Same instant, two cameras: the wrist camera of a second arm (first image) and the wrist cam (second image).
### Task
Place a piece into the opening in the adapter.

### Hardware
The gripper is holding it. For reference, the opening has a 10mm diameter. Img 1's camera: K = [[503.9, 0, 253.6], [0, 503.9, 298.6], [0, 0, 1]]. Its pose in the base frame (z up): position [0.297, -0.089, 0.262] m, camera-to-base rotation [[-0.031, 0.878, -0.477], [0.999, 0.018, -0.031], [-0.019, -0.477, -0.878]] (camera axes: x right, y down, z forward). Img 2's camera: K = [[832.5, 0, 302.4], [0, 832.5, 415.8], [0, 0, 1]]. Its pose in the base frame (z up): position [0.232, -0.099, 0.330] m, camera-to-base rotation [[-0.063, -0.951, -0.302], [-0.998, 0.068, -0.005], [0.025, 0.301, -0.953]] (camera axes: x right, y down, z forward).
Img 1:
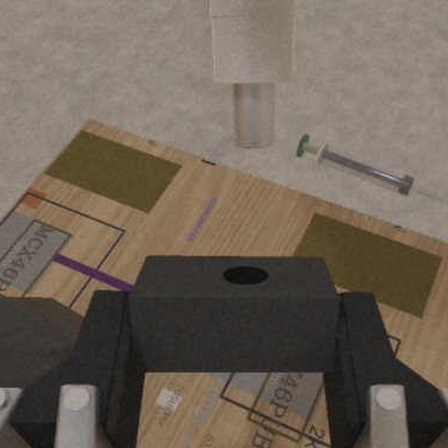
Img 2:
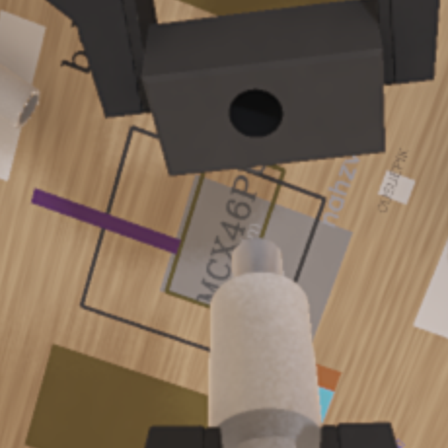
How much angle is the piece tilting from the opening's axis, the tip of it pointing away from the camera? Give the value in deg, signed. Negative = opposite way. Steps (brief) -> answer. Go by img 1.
If it were straight, the piece would be seen about 80° from end-on
It's seen about 81° from end-on
Its rear end leans 81 - 80 = 1° further from the camera, so its tip points nearer to the camera
Final answer: -1

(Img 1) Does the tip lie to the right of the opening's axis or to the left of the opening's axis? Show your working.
Tip at x=254, y=145, opening at x=245, y=275
Gap along the axis ≈ 25.6 mm
Pushed straight in, it lands at x=251, y=255
Its miss has a component of 5.7 px to the right
Scale that way ≈ 4.36 px/mm
Offset = 5.7 / 4.36 = 1.3 mm
Final answer: right

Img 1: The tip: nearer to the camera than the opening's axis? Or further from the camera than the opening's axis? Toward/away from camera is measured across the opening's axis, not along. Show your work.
Img 1: tip at x=254, y=145, opening at x=245, y=275
Img 2: tip at x=256, y=255, opening at x=255, y=114
Let g be the gap along the axis, d the offset away from img 1's camera, and s the offset to the right in img 1
s ≈ 1.3 mm
In img 1 it looks 28.1 mm out along the axis: 0.91 g + 0.41 d = 28.1
In img 2 it looks 23.6 mm out along the axis: 0.54 g + 0.84 d + 0.1 s = 23.6
Solving: g = 25.7 mm, d = 11.4 mm
Final answer: further

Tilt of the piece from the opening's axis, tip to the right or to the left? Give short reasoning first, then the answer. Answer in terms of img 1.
Tip at x=254, y=145
20 mm back along its center line: x=253, y=42
If it were straight, that would be at x=256, y=42
The difference has a component of 3.0 px to the left
At about 5.01 px/mm, that's 3.0 / 5.01 = 0.6 mm
Its rear end leans asin(0.6 / 20) = 2° that way, so its tip points to the right
Final answer: right
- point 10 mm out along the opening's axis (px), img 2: x=256, y=146
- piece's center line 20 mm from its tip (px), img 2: x=261, y=340
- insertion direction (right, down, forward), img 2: [-0.04, -0.79, 0.61]
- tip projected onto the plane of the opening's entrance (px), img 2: x=256, y=167

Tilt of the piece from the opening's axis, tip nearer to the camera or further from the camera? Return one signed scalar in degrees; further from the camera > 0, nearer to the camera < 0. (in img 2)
-1
